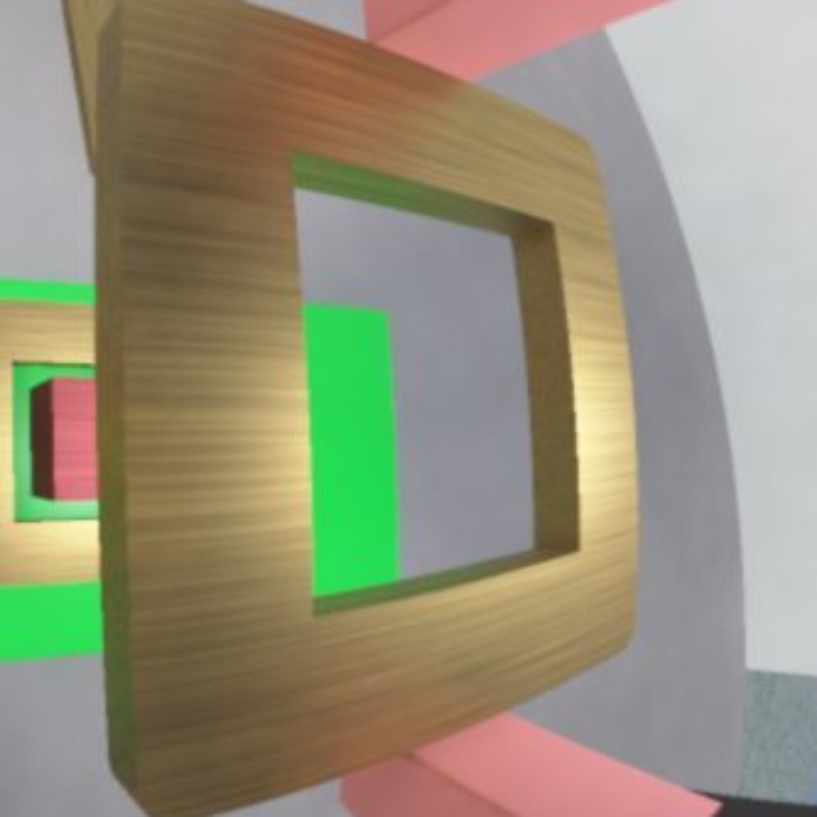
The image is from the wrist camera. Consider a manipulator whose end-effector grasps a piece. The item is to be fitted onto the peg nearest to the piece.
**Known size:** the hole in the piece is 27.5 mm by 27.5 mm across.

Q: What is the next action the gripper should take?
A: It's lined up and straight, so guide it straight on.
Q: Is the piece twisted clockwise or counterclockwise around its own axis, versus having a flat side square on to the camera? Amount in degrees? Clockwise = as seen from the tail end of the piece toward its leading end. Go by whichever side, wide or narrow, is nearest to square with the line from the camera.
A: Clockwise, 7.0°
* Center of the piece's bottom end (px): (419, 388)
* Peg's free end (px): (113, 438)
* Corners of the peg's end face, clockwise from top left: (53, 376), (167, 379), (170, 497), (55, 502)
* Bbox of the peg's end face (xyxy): [53, 376, 170, 502]
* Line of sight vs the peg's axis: 19.0°
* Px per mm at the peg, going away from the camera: 6.0
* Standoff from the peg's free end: 65 mm
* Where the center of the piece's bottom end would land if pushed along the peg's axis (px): (119, 432)
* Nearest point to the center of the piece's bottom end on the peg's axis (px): (409, 402)
